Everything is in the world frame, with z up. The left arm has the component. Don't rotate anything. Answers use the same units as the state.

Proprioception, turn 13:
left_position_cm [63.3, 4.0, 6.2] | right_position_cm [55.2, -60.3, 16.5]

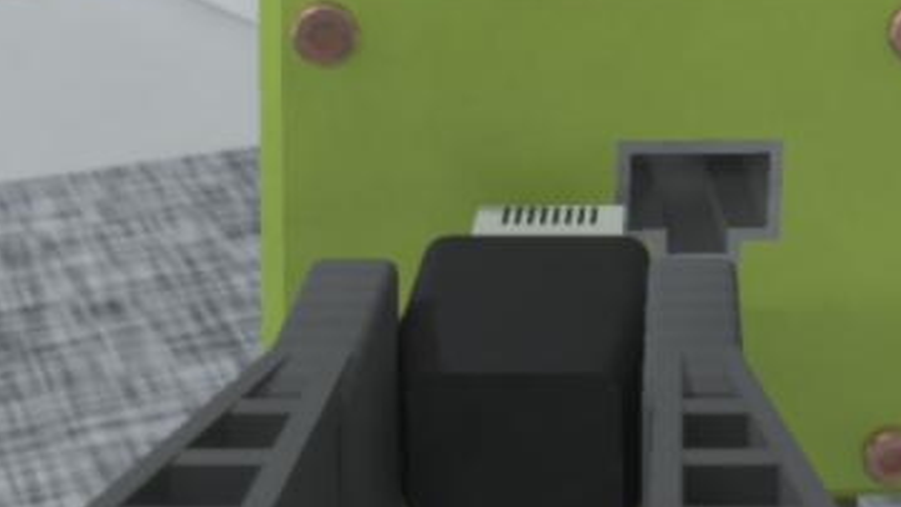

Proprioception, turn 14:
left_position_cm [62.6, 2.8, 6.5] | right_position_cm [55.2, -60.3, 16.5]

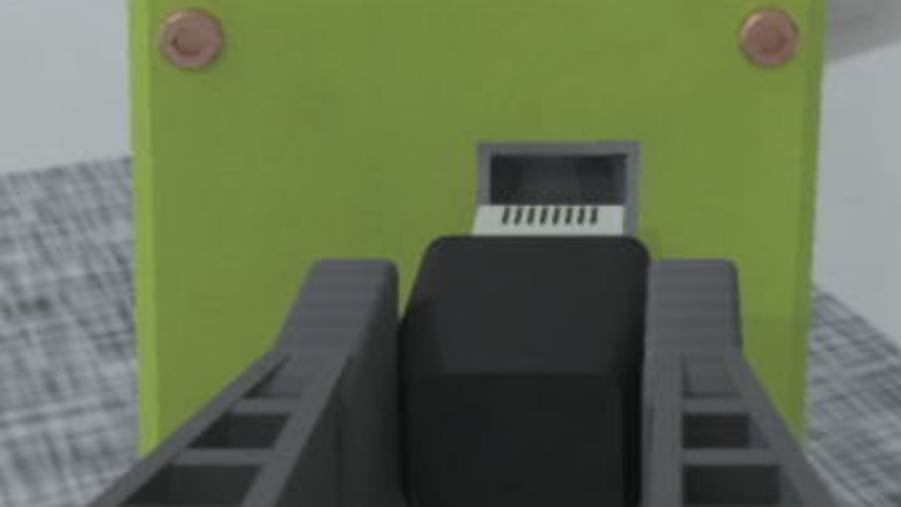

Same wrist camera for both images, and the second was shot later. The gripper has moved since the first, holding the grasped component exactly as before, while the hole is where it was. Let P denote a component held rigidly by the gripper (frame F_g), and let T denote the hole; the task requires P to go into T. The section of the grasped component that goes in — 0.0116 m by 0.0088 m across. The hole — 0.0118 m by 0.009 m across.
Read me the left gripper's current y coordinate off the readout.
2.8 cm
